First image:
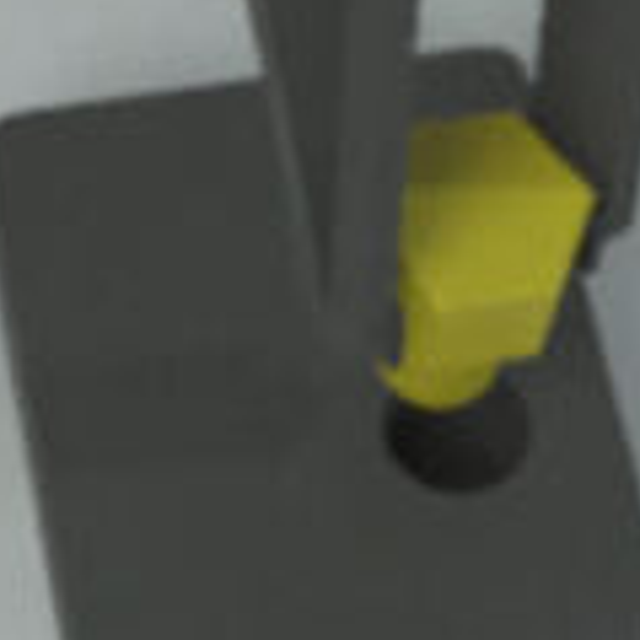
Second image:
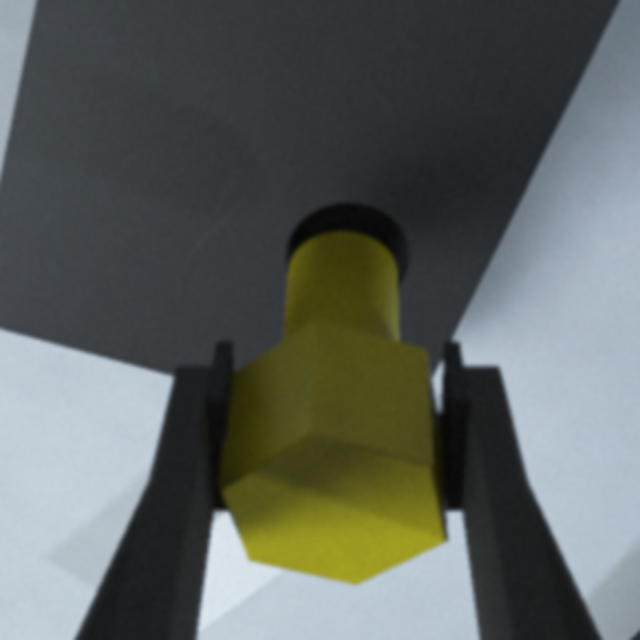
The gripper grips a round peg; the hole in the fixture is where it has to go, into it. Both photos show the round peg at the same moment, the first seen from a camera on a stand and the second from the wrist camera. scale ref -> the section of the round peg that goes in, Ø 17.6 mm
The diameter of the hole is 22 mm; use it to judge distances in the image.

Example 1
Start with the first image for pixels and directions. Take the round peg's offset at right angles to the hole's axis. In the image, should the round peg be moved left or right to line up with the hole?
Right

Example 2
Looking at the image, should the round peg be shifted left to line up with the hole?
No

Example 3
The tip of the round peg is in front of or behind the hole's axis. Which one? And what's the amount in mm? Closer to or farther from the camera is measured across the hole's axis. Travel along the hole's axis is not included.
Behind, 4 mm

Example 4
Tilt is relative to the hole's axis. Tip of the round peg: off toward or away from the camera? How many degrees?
Away, 7.1°

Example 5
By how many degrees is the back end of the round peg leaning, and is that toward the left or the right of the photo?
3.9°, toward the right.

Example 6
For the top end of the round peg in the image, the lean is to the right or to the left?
right
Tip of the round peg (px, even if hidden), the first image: (435, 354)
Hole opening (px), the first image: (456, 427)
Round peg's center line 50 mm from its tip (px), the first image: (478, 210)
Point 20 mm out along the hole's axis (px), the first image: (465, 357)
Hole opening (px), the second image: (347, 257)
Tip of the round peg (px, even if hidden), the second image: (343, 267)
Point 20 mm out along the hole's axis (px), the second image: (348, 321)
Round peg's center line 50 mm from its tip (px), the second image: (336, 511)
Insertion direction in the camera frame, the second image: [0.00, -0.54, 0.84]
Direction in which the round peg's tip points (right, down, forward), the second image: [0.02, -0.65, 0.76]
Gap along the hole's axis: 13 mm
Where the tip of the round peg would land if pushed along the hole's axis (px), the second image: (342, 228)
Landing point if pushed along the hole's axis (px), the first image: (430, 399)

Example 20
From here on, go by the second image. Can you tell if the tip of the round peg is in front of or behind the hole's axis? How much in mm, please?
In front, 6 mm

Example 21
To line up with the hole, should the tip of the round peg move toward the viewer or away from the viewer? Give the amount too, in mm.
Away, 6 mm
